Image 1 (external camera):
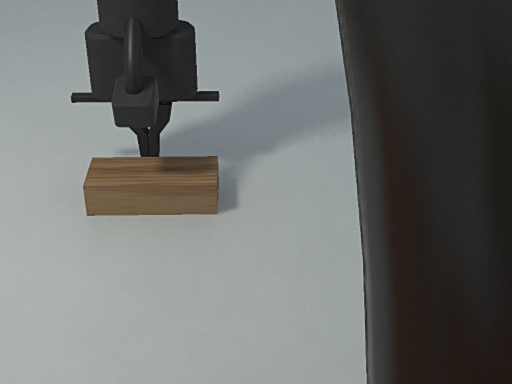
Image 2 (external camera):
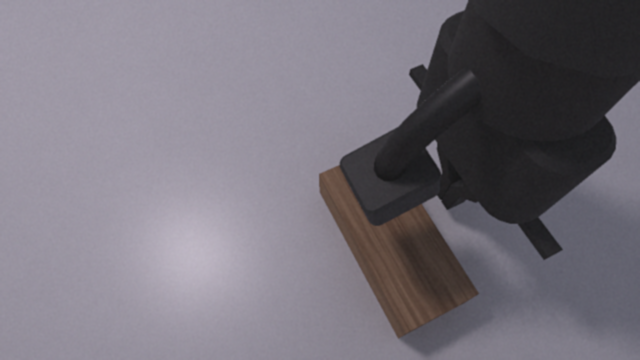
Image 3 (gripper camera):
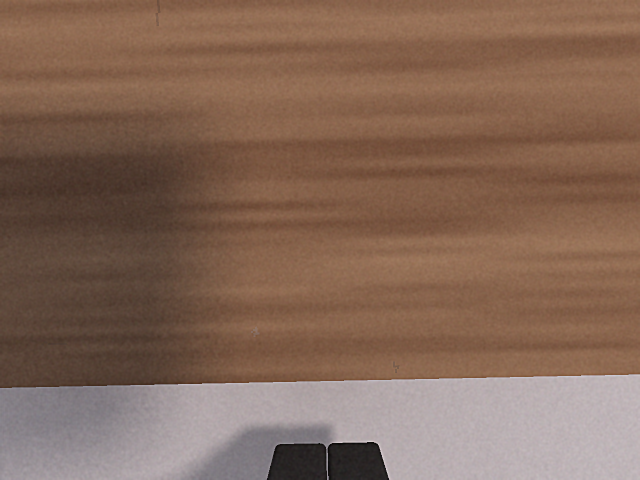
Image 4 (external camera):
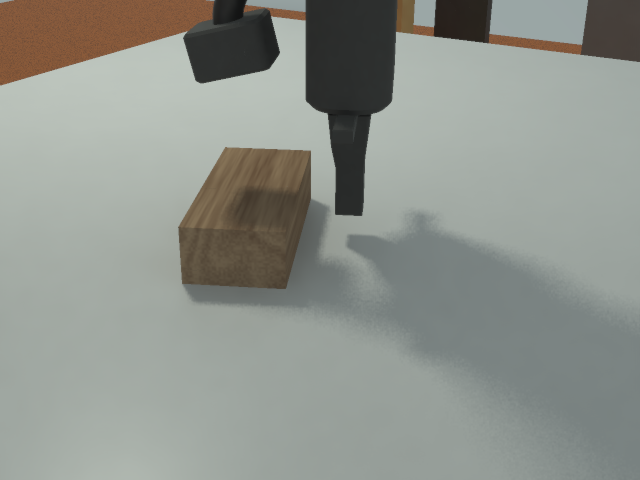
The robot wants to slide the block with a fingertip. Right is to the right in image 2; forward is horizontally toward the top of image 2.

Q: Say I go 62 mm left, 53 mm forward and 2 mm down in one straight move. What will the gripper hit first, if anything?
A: The block
